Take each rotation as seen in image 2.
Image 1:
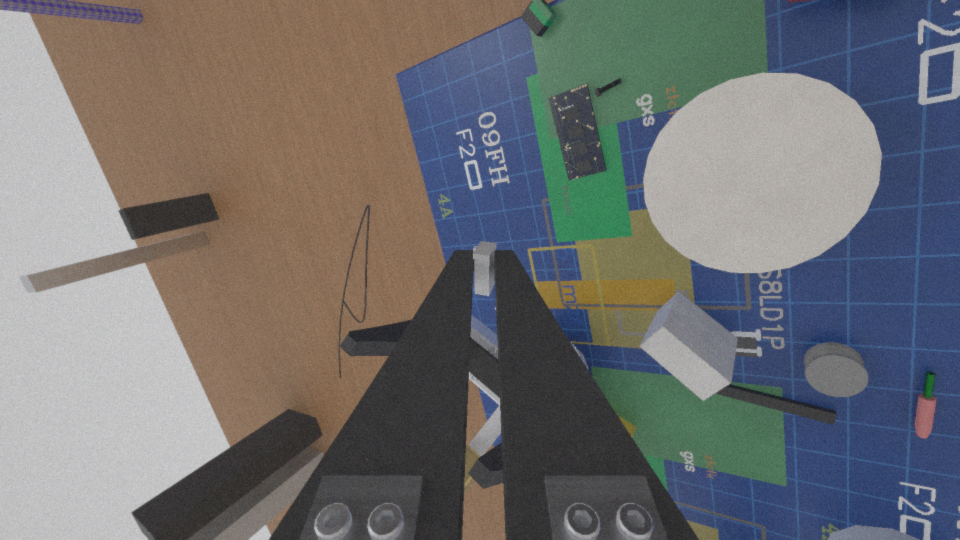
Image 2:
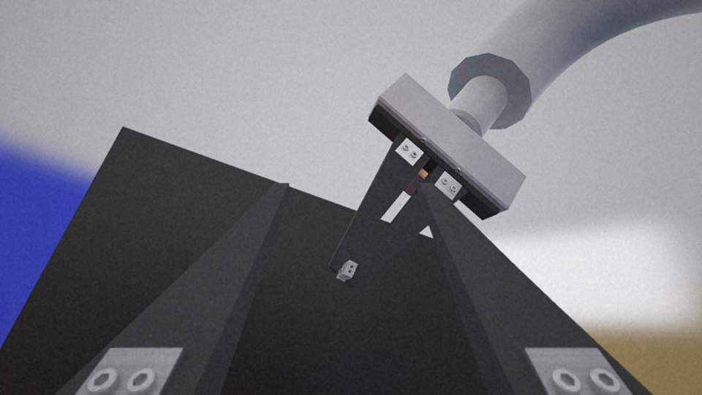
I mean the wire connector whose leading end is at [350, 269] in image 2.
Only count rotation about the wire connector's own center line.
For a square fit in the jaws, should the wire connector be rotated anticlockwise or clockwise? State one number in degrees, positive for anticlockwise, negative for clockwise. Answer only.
-15

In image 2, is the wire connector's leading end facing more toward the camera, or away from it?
toward

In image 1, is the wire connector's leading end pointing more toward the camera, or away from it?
away
